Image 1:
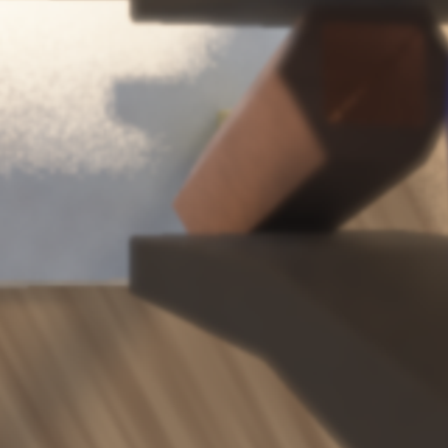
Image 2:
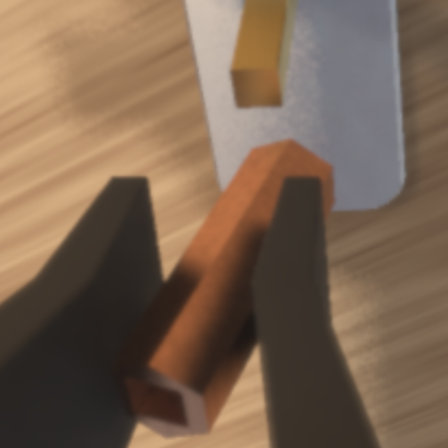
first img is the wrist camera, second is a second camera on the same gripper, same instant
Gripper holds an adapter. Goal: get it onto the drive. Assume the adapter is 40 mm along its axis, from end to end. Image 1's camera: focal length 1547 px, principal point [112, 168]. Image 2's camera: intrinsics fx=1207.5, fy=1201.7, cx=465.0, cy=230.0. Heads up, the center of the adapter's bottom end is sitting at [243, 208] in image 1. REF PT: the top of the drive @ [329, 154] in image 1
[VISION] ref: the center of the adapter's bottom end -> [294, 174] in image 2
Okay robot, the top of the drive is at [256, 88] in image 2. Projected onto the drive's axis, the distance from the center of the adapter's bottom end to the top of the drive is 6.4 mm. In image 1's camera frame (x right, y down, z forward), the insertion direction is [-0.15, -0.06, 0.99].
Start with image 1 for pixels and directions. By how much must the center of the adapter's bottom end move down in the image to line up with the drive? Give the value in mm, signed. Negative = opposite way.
-6.9

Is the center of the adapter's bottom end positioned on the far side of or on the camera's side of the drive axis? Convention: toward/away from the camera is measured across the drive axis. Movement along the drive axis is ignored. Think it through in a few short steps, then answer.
Image 1: leading end at [243, 208], drive at [329, 154]
Image 2: leading end at [294, 174], drive at [256, 88]
Let g be the gap along the axis, d the offset away from image 1's camera, and s the offset downward in image 1
s ≈ 6.9 mm
In image 1 it looks -6.4 mm out along the axis: 0.29 g + 0.95 d - 0.08 s = -6.4
In image 2 it looks 10.3 mm out along the axis: 0.59 g - 0.81 d + 0.01 s = 10.3
Solving: g = 6.3 mm, d = -8.1 mm
=> Camera's side

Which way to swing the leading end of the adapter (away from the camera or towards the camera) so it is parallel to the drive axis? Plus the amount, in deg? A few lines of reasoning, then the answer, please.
Leading end at [243, 208]
30 mm back along its center line: [331, 117]
If it were straight, that would be at [341, 247]
The difference has a component of 39.4 px towards the camera
At about 13.7 px/mm, that's 39.4 / 13.7 = 2.9 mm
Its tail end leans asin(2.9 / 30) = 6° that way, so its leading end points away from the camera
=> Towards, 6°

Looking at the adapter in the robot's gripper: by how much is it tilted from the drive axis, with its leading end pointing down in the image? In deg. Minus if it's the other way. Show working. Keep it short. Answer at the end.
Leading end at [243, 208]
30 mm back along its center line: [331, 117]
If it were straight, that would be at [341, 247]
The difference has a component of 122.0 px up in the image
At about 14.2 px/mm, that's 122.0 / 14.2 = 8.6 mm
Its tail end leans asin(8.6 / 30) = 17° that way, so its leading end points down in the image
=> 17

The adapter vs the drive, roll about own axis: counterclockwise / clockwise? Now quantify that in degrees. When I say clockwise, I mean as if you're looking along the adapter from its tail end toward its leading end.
Clockwise, 3°

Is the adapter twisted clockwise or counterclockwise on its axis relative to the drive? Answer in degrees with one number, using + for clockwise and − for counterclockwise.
3
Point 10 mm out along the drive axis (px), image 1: [361, 160]
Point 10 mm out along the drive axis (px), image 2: [248, 135]
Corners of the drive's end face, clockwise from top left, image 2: [229, 69], [278, 68], [283, 107], [235, 108]
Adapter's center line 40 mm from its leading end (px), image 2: [158, 401]
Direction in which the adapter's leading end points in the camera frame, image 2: [0.28, -0.66, 0.70]
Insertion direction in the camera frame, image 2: [-0.03, -0.67, 0.74]
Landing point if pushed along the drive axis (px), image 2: [298, 145]
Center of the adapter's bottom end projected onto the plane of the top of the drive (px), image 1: [228, 202]
